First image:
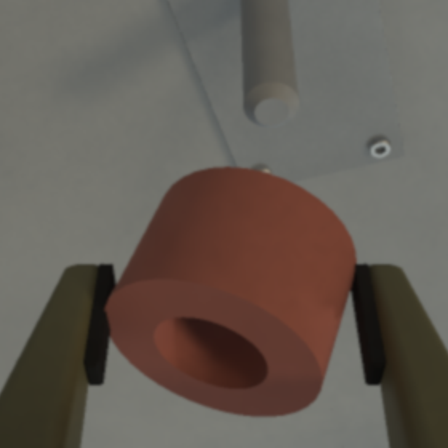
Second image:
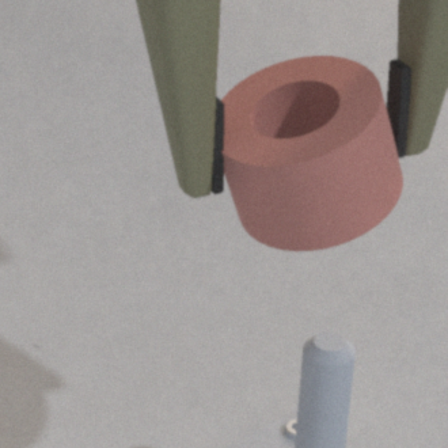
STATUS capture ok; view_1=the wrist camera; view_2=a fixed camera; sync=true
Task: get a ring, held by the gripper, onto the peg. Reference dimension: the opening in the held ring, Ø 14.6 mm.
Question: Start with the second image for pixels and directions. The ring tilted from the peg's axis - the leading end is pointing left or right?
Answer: Right
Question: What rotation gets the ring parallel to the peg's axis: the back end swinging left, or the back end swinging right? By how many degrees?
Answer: 16 deg right
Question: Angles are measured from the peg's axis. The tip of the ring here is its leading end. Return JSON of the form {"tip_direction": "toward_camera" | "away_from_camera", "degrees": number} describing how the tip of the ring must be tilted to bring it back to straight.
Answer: {"tip_direction": "toward_camera", "degrees": 10}
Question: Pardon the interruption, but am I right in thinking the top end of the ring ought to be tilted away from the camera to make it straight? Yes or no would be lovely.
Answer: Yes
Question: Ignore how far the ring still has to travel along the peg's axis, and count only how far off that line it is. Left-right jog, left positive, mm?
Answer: -4.0 mm
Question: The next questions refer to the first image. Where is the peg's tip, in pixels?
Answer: [271, 112]
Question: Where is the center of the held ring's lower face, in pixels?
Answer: [255, 243]
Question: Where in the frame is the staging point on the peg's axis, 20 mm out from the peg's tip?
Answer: [277, 200]
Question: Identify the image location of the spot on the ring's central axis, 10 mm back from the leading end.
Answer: [232, 300]
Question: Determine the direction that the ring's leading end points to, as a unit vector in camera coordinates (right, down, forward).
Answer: [0.32, -0.76, 0.57]
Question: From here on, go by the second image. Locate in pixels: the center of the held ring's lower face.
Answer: [319, 195]
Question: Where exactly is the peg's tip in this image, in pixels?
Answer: [330, 341]
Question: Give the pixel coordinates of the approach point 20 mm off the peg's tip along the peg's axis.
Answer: [339, 246]
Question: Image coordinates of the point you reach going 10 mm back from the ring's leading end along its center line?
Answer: [306, 149]
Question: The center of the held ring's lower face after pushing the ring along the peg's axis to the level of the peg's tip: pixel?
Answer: [307, 340]
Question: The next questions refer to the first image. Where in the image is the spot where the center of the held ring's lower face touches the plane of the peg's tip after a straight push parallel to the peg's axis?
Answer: [250, 103]
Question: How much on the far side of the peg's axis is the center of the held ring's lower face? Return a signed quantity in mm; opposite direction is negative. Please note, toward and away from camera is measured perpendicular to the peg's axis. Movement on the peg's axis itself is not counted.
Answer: -2.1
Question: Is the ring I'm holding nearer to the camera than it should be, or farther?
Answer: It's nearer than it should be.
